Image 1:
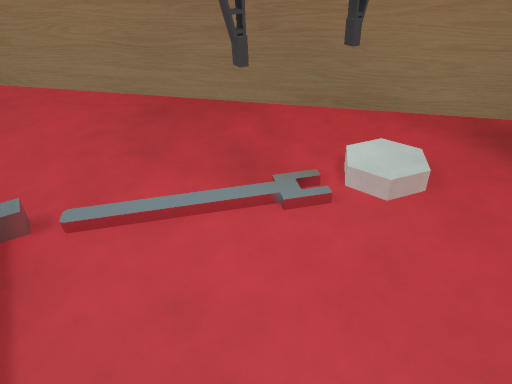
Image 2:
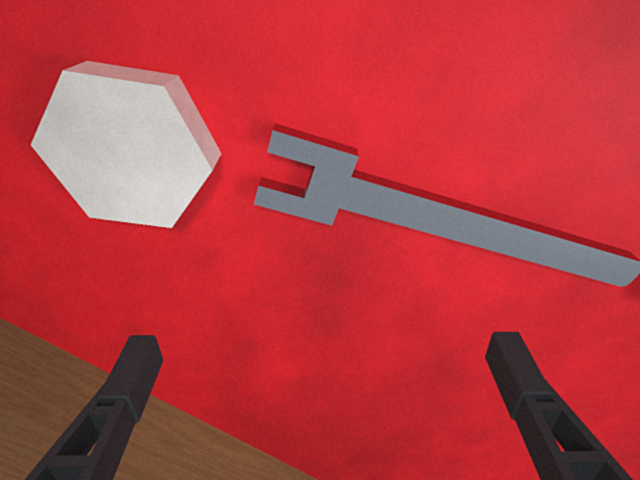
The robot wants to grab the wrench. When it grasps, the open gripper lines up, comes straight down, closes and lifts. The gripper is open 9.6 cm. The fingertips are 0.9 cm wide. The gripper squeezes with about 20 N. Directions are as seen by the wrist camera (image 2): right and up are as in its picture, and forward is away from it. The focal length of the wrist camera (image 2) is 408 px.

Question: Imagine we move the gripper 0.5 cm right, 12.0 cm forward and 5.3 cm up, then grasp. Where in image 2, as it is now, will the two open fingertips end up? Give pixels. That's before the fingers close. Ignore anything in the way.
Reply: [248, 203] and [411, 201]

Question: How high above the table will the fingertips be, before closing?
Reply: 0.8 cm

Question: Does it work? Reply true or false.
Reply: false
